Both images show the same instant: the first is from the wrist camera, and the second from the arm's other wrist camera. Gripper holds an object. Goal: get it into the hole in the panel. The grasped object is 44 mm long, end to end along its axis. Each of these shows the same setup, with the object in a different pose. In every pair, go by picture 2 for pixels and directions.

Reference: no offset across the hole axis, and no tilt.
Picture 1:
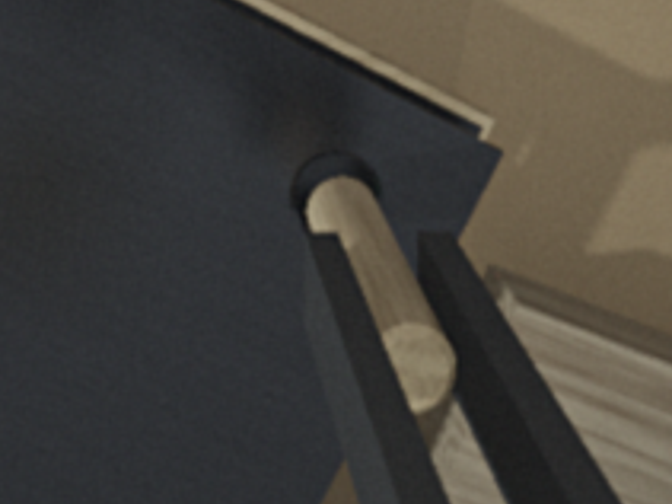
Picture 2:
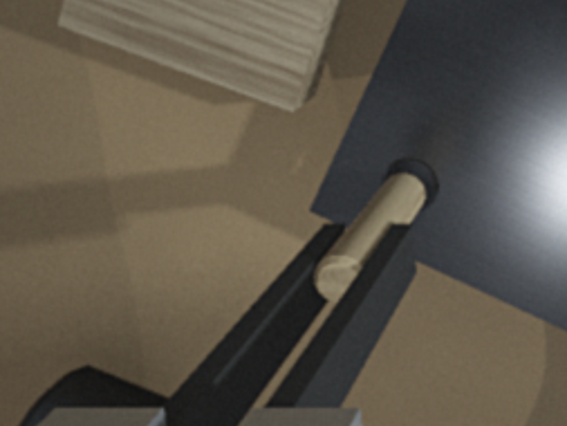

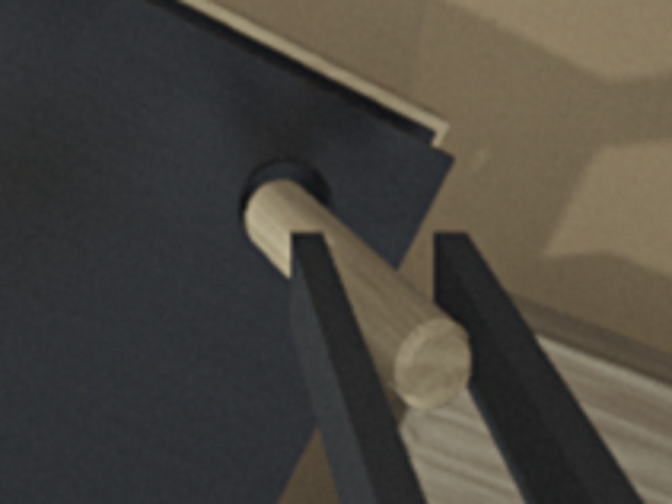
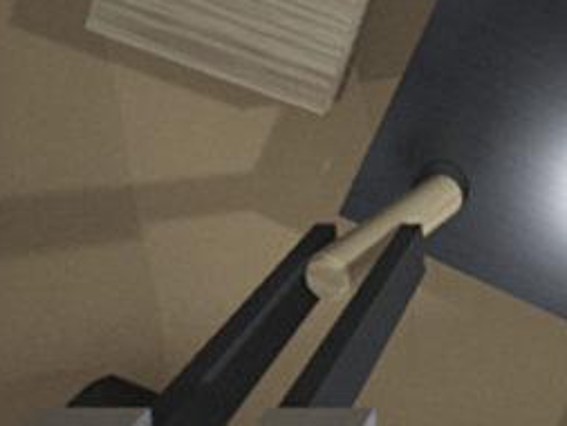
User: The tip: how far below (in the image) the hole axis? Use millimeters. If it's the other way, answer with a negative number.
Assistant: 0.3
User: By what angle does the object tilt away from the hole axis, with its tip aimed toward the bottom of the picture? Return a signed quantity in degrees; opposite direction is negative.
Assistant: -1
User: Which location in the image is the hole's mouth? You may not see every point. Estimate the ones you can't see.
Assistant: (439, 187)
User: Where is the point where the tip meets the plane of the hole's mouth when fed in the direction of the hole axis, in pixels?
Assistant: (447, 189)
